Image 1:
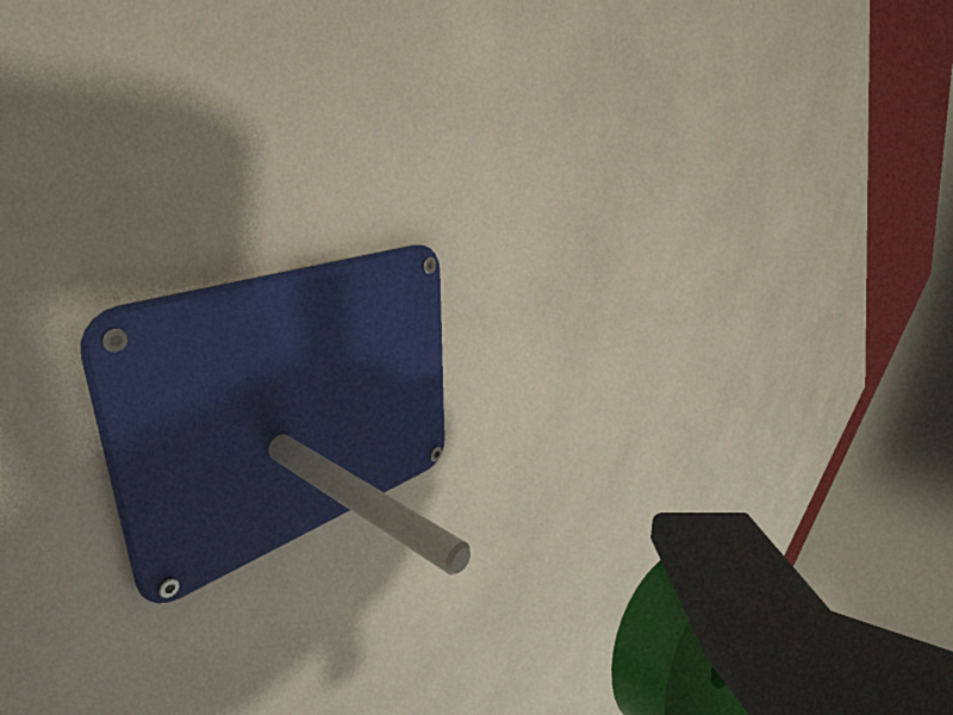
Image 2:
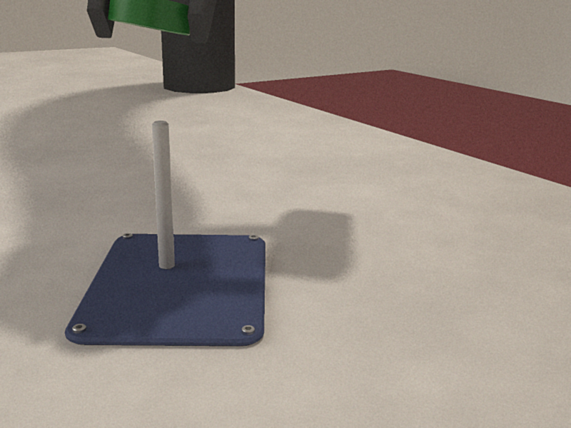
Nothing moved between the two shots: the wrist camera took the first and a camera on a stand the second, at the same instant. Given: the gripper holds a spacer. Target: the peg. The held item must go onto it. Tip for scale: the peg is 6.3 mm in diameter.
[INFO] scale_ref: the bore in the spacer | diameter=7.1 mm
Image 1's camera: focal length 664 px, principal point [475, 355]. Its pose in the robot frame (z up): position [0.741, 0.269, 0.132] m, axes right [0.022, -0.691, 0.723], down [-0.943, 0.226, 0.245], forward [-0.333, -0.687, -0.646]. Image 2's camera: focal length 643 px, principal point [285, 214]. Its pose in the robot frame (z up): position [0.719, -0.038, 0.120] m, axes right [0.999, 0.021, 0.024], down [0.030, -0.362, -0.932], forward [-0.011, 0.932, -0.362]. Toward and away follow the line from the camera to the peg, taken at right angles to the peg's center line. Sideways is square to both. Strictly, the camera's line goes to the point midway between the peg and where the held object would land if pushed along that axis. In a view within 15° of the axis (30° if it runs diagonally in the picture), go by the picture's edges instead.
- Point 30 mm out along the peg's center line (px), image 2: [156, 39]
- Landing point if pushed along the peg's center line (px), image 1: [499, 537]
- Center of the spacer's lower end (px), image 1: [670, 634]
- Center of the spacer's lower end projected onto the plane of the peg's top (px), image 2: [154, 128]
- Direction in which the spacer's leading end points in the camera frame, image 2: [-0.18, 0.96, 0.22]
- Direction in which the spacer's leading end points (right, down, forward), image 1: [-0.61, -0.12, 0.78]
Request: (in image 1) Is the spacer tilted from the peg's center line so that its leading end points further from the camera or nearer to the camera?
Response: Further
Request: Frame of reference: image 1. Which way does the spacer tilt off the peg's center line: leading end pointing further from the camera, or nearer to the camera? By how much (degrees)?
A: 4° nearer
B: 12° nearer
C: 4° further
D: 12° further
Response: D
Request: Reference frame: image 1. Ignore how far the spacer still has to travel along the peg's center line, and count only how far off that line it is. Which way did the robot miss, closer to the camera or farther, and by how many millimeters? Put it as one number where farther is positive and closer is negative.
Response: +7.2 mm
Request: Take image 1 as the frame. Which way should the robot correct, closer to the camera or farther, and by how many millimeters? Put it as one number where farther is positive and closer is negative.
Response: -7.2 mm
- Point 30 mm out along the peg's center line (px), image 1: [606, 651]
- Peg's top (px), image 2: [160, 121]
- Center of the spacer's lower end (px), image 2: [149, 27]
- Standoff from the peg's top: 35.0 mm
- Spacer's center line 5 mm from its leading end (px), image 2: [151, 12]
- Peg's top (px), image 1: [461, 560]
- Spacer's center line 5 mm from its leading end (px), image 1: [699, 649]
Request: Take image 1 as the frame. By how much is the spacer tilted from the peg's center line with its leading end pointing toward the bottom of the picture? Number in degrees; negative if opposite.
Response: 1
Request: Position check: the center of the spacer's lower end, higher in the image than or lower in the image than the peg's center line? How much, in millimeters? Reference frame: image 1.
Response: 6.9 mm higher
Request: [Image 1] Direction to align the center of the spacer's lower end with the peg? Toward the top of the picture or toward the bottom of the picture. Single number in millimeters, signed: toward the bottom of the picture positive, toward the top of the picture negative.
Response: 6.9
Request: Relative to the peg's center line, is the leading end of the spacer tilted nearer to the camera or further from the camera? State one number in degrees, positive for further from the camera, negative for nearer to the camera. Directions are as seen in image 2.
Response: -6
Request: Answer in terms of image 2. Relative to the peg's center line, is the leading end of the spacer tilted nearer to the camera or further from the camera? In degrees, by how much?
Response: 6° nearer
